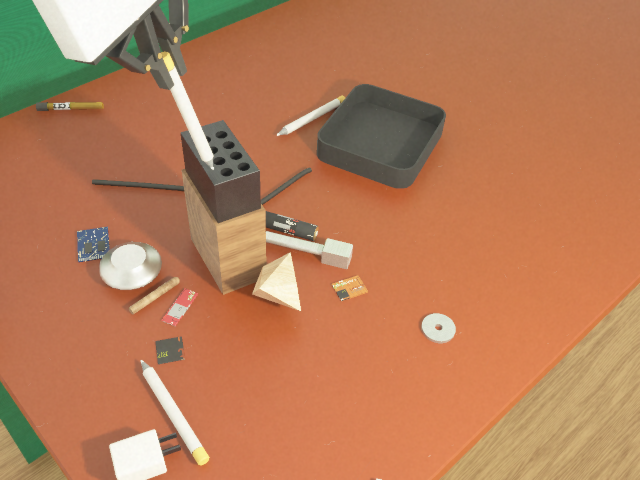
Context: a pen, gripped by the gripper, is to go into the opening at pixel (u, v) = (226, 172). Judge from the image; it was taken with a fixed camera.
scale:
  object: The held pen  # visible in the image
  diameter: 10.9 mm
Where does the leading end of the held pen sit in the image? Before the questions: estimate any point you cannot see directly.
(212, 169)
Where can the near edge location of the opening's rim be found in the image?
(227, 176)
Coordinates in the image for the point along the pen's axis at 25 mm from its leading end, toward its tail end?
(203, 148)
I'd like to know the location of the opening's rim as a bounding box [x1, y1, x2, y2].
[220, 167, 233, 176]
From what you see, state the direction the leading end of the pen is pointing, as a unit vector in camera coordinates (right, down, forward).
[0.20, 0.64, 0.74]
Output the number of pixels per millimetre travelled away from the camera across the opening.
0.7
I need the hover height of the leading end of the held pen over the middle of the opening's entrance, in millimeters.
1
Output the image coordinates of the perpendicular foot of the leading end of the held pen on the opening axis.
(226, 171)
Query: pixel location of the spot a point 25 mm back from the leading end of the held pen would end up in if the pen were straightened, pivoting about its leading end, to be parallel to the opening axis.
(210, 147)
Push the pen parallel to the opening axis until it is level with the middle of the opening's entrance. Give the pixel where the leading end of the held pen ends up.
(212, 170)
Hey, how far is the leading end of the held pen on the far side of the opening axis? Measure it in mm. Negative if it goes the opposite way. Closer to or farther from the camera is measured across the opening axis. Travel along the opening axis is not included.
+4
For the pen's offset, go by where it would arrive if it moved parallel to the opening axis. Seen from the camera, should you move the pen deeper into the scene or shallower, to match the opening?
Shallower
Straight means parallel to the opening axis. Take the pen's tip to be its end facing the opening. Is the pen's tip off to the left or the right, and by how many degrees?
The right, 14°
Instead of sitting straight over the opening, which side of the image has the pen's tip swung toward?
Right
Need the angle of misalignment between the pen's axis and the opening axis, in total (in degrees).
14
